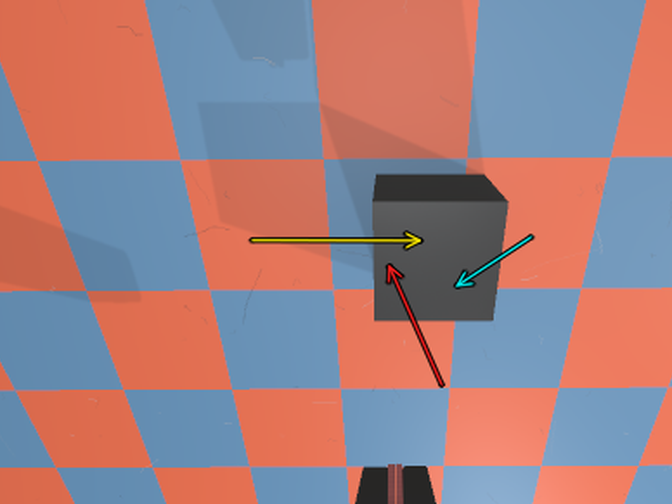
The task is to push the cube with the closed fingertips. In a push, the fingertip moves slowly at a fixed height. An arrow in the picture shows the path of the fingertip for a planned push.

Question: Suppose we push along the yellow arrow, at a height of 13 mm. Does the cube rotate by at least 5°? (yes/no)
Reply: no
